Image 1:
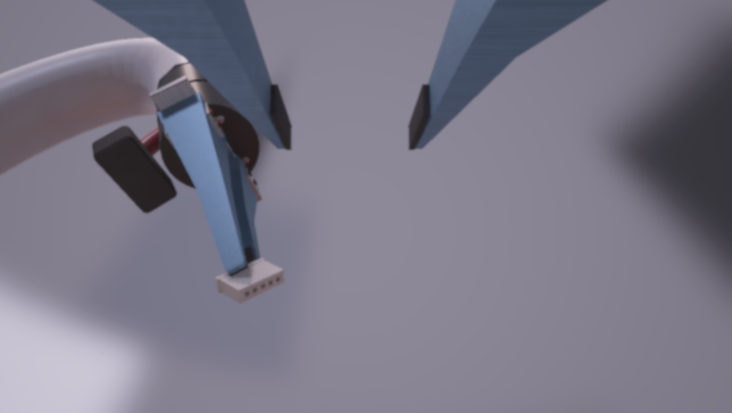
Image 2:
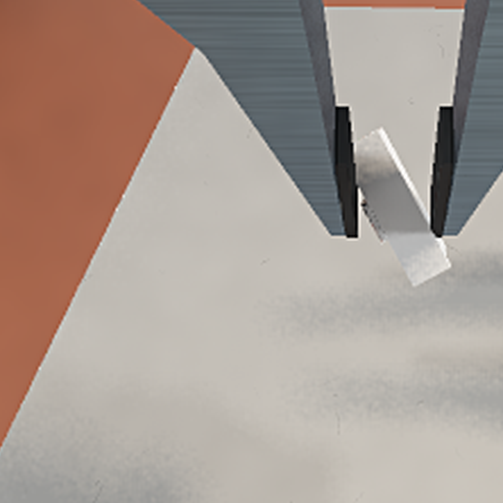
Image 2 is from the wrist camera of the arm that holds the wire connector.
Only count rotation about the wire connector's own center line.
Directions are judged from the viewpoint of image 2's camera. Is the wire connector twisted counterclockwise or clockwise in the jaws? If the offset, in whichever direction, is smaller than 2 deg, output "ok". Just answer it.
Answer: Counterclockwise
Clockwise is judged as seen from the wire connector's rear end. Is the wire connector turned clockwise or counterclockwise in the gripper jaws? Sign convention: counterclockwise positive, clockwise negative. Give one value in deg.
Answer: 29
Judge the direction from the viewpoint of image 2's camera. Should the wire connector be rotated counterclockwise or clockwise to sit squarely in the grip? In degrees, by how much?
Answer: Clockwise, 29 deg
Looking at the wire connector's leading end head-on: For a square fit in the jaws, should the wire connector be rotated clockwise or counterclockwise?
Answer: Counterclockwise
